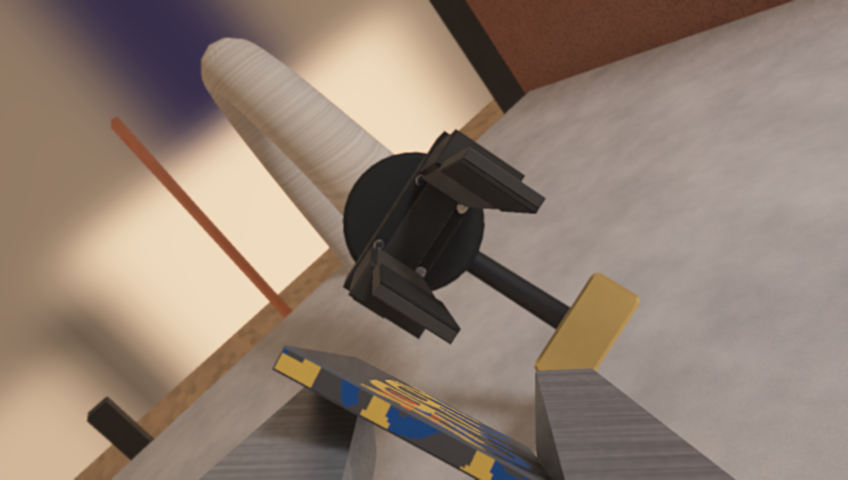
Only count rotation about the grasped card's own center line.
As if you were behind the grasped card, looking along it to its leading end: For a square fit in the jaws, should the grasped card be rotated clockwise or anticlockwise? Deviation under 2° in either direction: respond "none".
Anticlockwise
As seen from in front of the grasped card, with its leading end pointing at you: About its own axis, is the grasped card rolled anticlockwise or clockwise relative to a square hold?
Anticlockwise
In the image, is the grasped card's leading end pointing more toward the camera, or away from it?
Away
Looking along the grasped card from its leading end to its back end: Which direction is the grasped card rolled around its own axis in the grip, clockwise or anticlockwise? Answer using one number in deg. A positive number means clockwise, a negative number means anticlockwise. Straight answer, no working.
-29
